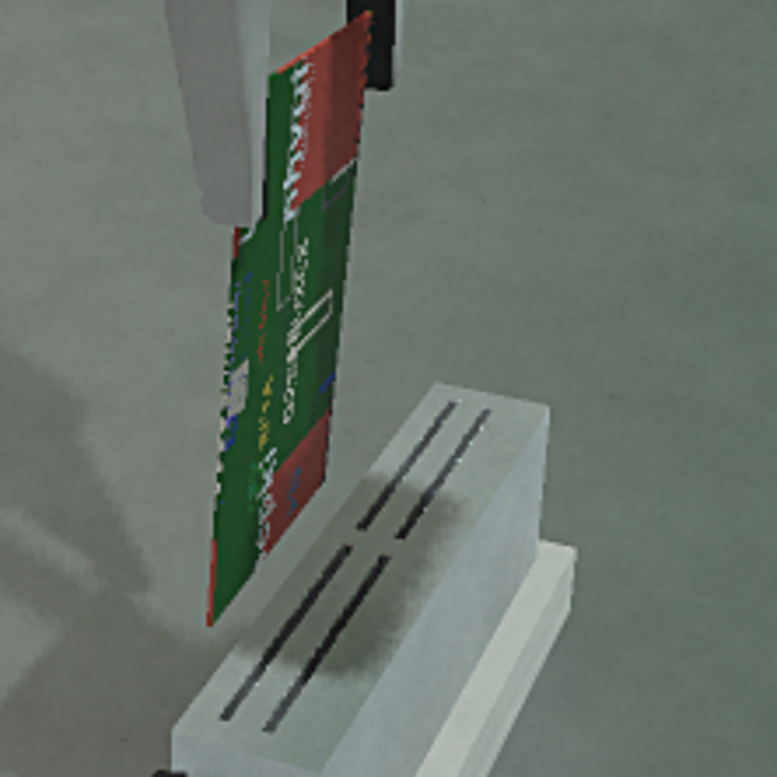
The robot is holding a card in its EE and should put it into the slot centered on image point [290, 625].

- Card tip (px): (270, 548)
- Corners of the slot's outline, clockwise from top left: (343, 545), (352, 547), (229, 717), (219, 714)
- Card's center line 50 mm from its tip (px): (294, 274)
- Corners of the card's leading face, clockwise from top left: (317, 483), (322, 484), (215, 623), (209, 622)
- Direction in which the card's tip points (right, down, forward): [-0.10, 0.88, 0.47]
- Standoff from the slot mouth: 0.015 m
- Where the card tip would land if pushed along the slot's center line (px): (270, 621)
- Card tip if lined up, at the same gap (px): (290, 552)
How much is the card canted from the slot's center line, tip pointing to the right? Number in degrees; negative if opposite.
-4.4
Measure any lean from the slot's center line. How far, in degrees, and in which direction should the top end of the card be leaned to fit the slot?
4.4° to the left
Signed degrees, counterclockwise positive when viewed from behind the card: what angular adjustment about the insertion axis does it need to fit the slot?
-3.0
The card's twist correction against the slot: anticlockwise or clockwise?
The twist correction is clockwise.
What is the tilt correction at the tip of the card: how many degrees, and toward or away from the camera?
3.0° away from the camera
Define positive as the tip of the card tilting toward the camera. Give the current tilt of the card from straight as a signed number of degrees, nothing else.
3.0
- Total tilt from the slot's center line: 5.4°
